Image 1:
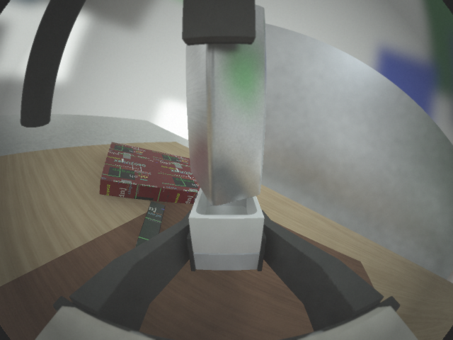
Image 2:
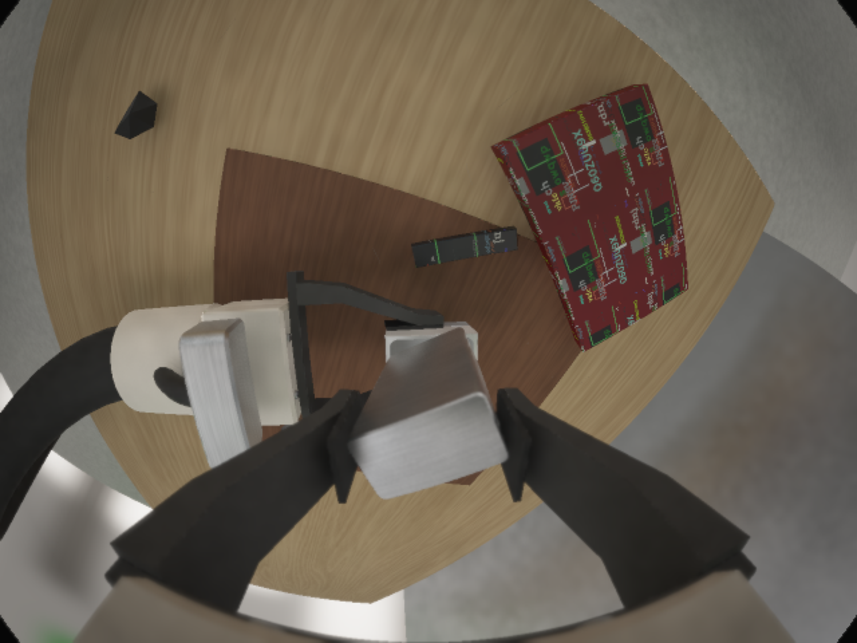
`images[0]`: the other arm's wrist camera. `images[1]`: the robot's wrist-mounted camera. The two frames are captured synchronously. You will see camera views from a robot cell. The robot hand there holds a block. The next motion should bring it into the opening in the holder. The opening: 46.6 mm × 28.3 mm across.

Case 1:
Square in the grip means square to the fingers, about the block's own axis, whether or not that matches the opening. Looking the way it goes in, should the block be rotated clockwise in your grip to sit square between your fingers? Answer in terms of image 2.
Yes
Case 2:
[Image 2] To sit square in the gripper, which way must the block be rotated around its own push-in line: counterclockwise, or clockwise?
It must be rotated clockwise, by 23 degrees.
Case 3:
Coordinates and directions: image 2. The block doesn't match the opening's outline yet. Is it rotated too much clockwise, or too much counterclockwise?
It's rotated too much counterclockwise.
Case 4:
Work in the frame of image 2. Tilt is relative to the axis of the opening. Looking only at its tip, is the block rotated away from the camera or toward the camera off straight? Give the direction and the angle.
Away from the camera, 2°
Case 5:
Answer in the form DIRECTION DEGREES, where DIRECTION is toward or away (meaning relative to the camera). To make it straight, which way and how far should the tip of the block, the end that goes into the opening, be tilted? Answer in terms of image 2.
toward 2
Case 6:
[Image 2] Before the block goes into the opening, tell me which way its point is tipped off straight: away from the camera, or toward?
Away
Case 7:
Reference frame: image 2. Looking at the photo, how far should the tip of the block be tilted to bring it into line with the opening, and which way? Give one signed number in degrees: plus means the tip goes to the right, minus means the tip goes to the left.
-7°
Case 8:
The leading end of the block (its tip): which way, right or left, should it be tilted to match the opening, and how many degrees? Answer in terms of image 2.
Left, 7°
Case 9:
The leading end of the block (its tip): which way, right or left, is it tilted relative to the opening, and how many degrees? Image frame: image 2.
Right, 7°
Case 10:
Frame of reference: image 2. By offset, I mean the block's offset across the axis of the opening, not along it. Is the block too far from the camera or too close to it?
Too close to the camera, by 3 mm.
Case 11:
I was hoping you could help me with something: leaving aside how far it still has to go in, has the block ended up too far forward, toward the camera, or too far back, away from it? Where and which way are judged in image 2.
forward
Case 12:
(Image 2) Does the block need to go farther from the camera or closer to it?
Farther from the camera, by 3 mm.
